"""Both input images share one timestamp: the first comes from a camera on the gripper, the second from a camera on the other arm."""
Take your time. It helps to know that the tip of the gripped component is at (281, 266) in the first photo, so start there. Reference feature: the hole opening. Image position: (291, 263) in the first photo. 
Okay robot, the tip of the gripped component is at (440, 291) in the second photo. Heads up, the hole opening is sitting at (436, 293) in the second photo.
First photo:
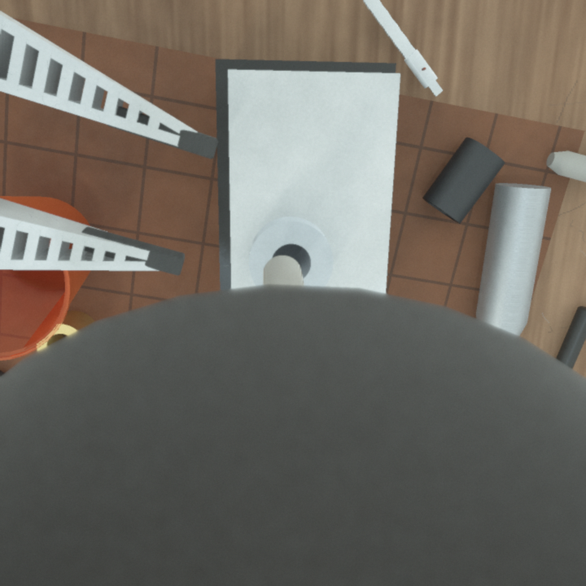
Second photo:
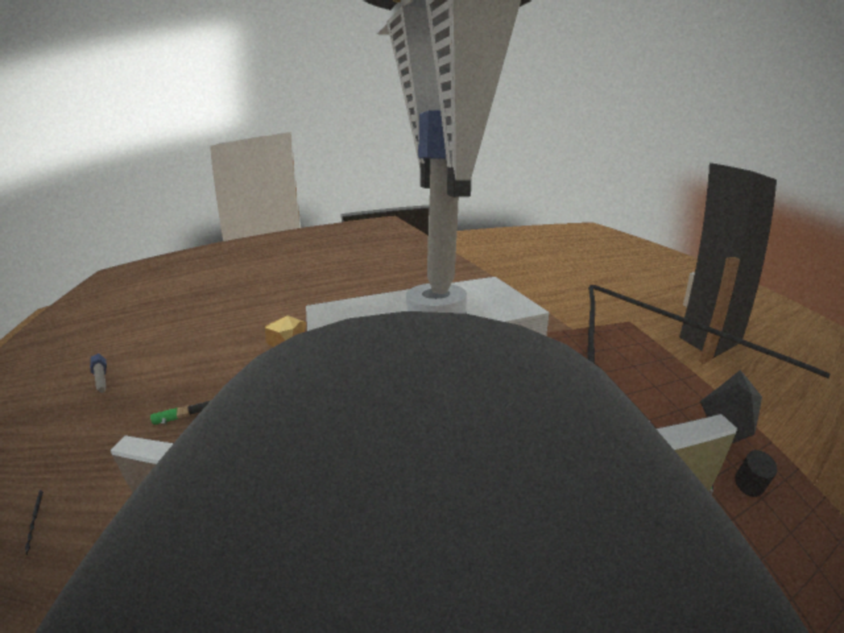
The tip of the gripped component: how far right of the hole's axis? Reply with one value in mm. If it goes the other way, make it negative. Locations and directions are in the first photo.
-3.0
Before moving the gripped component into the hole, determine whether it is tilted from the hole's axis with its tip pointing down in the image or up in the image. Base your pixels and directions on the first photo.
up
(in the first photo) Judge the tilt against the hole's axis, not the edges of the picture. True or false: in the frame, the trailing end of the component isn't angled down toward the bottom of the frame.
False
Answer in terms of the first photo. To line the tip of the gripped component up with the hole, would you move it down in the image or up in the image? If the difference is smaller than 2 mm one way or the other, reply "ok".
ok
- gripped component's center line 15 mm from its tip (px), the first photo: (283, 283)
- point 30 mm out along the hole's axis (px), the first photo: (295, 290)
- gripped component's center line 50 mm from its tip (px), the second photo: (445, 169)
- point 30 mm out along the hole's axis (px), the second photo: (434, 224)
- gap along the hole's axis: 2.0 mm
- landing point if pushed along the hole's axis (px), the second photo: (440, 295)
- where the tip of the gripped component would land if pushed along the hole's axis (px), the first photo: (281, 265)
